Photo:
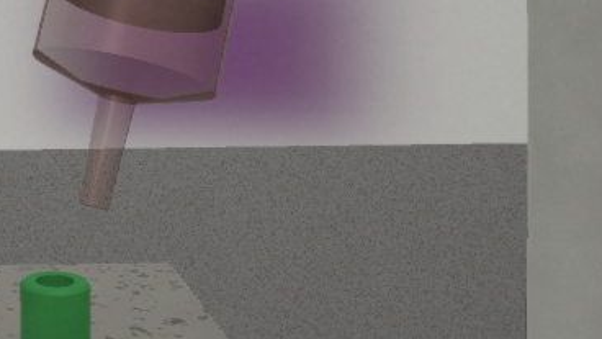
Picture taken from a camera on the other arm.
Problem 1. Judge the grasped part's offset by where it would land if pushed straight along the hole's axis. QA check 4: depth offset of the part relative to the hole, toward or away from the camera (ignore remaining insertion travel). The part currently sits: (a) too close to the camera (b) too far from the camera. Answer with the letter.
a
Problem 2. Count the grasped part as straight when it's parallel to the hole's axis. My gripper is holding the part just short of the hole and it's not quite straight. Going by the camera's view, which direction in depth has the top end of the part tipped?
Away from the camera
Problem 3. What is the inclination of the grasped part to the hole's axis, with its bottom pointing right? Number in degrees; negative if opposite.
-13
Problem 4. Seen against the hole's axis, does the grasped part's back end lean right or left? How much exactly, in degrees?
right, 13 degrees
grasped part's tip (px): (92, 206)
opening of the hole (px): (54, 280)
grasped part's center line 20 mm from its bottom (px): (130, 42)
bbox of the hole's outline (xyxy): [35, 274, 74, 287]
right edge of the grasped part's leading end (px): (107, 210)
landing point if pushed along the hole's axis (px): (93, 295)
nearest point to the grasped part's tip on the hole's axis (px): (54, 195)
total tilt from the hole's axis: 22 degrees
